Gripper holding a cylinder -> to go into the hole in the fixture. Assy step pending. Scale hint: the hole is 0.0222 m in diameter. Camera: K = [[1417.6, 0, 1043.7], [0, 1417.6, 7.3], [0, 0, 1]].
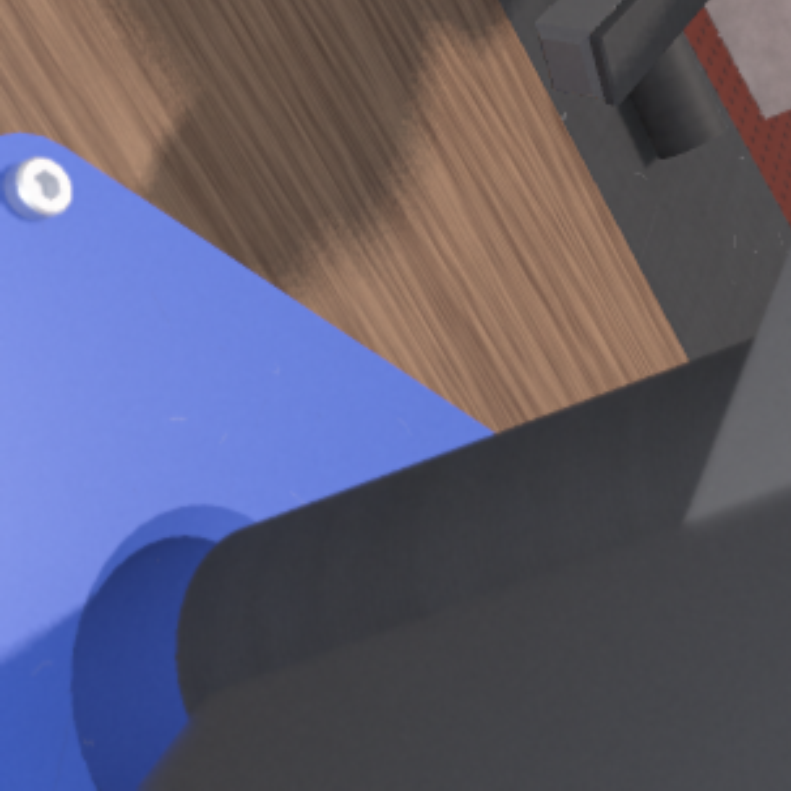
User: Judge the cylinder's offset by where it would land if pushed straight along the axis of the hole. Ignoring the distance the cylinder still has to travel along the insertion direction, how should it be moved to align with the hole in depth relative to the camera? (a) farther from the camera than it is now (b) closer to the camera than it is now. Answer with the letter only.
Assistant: a
